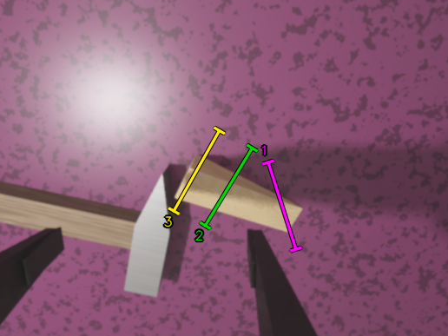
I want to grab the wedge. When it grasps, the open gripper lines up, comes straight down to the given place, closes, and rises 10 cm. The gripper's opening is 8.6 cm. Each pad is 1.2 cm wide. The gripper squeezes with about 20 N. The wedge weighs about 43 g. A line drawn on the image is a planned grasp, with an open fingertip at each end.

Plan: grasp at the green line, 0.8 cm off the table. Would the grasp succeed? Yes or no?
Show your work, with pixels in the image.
Open fingertips: (205, 225) and (252, 148)
Way in: clear.
The fingers overlap it by 2.4 cm from their tips.
Width at the pads: 2.7 cm
Once gripped, the pads press on it head-on.
Weight: about 43 g
Center of mass: (227, 191), 0.1 cm horizontally from the middle of where it's gripped
The pads can hold that.
Answer: Yes
